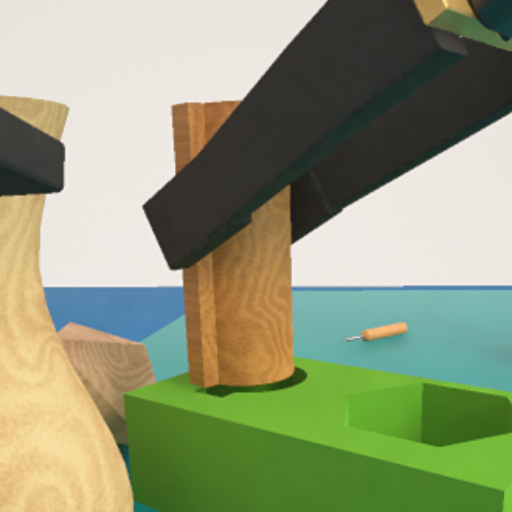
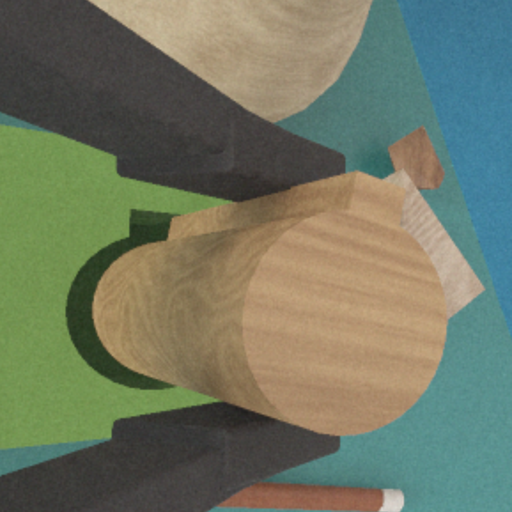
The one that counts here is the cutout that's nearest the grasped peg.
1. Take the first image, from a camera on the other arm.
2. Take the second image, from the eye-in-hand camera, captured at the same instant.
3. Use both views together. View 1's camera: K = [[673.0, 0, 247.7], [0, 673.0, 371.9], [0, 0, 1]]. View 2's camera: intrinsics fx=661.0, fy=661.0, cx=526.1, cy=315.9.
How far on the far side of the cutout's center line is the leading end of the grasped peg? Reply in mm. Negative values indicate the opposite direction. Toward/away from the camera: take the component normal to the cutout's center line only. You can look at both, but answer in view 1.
1.4
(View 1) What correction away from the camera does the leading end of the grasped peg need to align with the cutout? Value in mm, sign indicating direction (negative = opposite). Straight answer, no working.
-1.4
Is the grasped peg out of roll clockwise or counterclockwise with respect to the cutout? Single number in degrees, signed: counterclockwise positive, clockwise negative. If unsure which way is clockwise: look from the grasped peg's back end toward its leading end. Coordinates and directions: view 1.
-10
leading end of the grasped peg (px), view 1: [246, 371]
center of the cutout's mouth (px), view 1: [253, 376]
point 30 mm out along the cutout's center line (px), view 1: [250, 304]
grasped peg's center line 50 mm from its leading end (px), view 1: [241, 249]
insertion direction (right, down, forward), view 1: [0.04, 0.96, 0.28]
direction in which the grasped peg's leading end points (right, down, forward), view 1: [0.04, 0.96, 0.27]
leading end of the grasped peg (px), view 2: [172, 309]
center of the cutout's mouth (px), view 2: [159, 312]
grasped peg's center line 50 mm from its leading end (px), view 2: [240, 314]
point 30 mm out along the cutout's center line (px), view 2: [194, 314]
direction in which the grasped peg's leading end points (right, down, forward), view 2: [-0.69, -0.03, 0.72]
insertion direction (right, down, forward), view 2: [-0.69, -0.03, 0.72]
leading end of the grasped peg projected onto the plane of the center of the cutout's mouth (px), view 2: [170, 309]
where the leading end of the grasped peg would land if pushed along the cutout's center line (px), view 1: [247, 375]
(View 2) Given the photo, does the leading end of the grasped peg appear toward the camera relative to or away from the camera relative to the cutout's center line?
away
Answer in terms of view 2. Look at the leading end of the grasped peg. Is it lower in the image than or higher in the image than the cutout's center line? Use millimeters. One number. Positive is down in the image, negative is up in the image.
-0.9
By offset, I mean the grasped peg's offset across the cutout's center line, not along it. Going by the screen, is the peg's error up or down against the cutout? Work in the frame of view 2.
The error is up on the screen.
